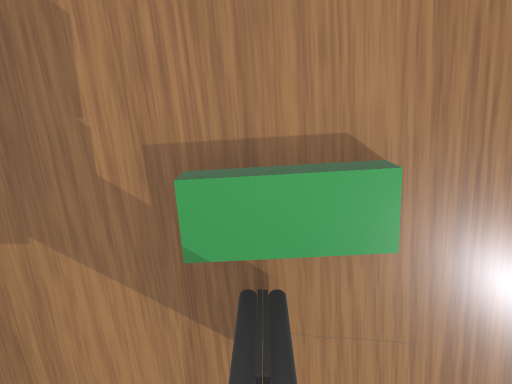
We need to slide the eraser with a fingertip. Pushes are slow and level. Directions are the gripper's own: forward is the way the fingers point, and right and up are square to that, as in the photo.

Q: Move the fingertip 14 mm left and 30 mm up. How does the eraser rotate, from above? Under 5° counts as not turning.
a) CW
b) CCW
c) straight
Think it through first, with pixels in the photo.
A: The push goes from (262, 325) to (210, 226).
In the photo, it goes mostly up.
The center of mass is at (286, 210).
The push's line passes left of the center of mass.
Pushing up, left of the center of mass, turns it clockwise.
Answer: a

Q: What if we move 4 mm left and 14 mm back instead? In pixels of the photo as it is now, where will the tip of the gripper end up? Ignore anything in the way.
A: (246, 361)
